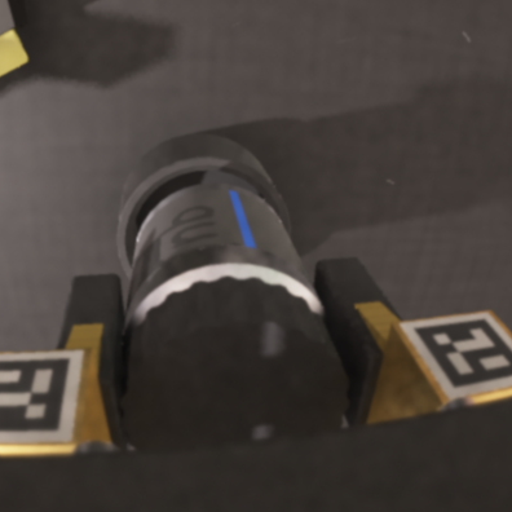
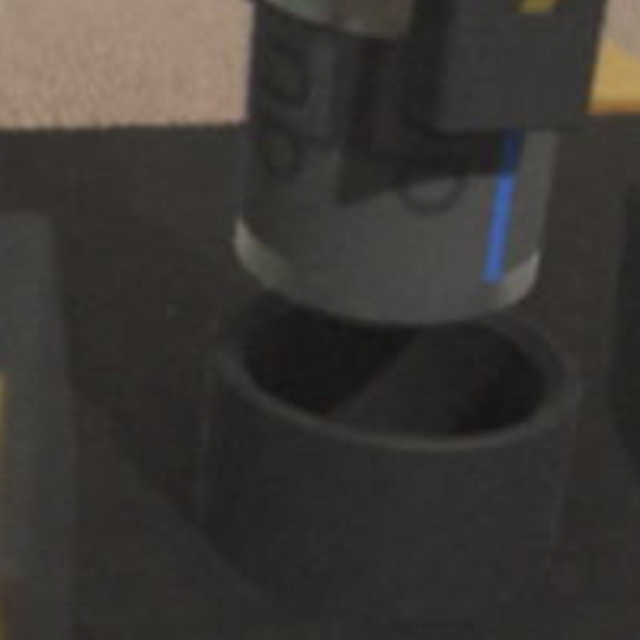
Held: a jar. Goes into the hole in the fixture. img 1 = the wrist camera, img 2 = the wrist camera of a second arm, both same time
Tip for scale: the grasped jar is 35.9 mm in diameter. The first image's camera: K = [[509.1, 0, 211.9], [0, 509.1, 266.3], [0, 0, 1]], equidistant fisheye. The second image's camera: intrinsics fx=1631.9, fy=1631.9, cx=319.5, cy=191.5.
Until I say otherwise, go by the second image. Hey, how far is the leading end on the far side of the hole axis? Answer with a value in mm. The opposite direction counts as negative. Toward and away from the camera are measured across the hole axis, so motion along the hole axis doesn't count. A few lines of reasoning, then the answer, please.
The second image: leading end at [384, 265], hole at [396, 351]
The first image: leading end at [211, 252], hole at [205, 241]
Let g be the gap along the axis, d the offset away from the second image's camera, and s the offset to the right in the second image
s ≈ -2.8 mm
In the second image it looks 10.0 mm out along the axis: 0.9 g + 0.43 d = 10.0
In the first image it looks 0.9 mm across the axis (right is positive): 0.77 d - 0.64 s = 0.9
Solving: g = 11.7 mm, d = -1.2 mm
So: -1.2
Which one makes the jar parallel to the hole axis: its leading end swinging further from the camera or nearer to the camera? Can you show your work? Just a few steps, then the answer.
If it were straight, the jar would be seen about 67° from end-on
It's seen about 64° from end-on
Its back end leans 67 - 64 = 3° nearer to the camera, so its leading end points further from the camera
So: Nearer
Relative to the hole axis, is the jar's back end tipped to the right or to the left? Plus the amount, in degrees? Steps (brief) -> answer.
Leading end at [384, 265]
10 mm back along its center line: [392, 189]
If it were straight, that would be at [393, 188]
The difference has a component of 0.7 px to the left
At about 8.51 px/mm, that's 0.7 / 8.51 = 0.1 mm
Its back end leans asin(0.1 / 10) = 1° that way, so its leading end points to the right
So: 1° left
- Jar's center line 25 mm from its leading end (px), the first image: [220, 308]
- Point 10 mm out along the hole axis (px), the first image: [209, 260]
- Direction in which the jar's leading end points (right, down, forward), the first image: [-0.07, -0.46, 0.88]
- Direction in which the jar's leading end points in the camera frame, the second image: [-0.09, 0.91, 0.40]
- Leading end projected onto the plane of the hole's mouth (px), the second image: [373, 352]
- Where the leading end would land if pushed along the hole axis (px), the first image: [206, 231]
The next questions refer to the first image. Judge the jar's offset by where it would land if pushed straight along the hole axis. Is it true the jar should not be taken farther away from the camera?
No
